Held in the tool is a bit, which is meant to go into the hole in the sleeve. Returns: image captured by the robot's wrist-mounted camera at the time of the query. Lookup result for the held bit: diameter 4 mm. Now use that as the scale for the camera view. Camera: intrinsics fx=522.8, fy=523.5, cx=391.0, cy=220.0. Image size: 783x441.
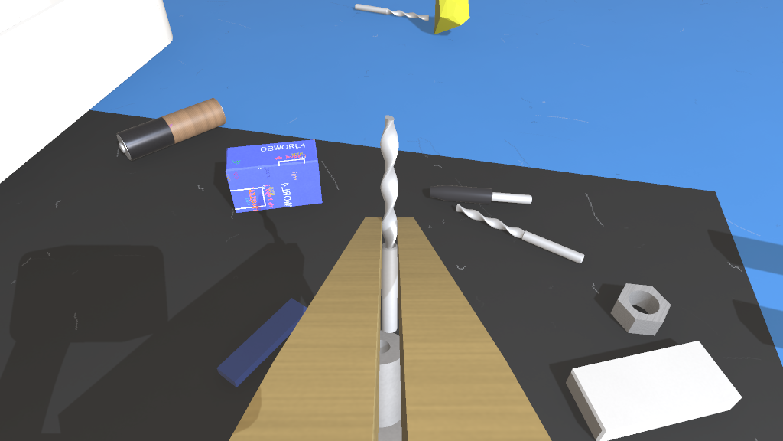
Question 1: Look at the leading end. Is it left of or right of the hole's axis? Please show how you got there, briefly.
Leading end at (389, 329), hole at (379, 346)
Gap along the axis ≈ 0.2 mm
Pushed straight in, it lands at (389, 329)
Its miss has a component of 10.2 px right
Scale that way ≈ 3.92 px/mm
Offset = 10.2 / 3.92 = 2.6 mm
So: Right

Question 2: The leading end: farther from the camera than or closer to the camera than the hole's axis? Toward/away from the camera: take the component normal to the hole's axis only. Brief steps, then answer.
Leading end at (389, 329), hole at (379, 346)
Gap along the axis ≈ 0.2 mm
Pushed straight in, it lands at (389, 329)
Its miss has a component of 16.8 px farther from the camera
Scale that way ≈ 2.48 px/mm
Offset = 16.8 / 2.48 = 6.8 mm
So: Farther

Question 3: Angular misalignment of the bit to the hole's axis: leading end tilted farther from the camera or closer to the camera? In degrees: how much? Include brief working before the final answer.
If it were straight, the bit would be seen about 53° from end-on
It's seen about 51° from end-on
Its rear end leans 53 - 51 = 2° closer to the camera, so its leading end points farther from the camera
So: Farther, 2 deg

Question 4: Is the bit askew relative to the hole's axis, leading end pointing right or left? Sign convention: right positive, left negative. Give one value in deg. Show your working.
Leading end at (389, 329)
50 mm back along its center line: (389, 146)
If it were straight, that would be at (388, 143)
The difference has a component of 0.5 px right
At about 4.58 px/mm, that's 0.5 / 4.58 = 0.1 mm
Its rear end leans asin(0.1 / 50) = 0° that way
So: 0
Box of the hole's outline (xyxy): [368, 339, 390, 353]
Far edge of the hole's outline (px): (379, 339)
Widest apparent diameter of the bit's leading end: 12 px
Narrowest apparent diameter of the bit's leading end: 8 px
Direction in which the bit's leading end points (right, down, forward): [0.00, 0.89, 0.47]
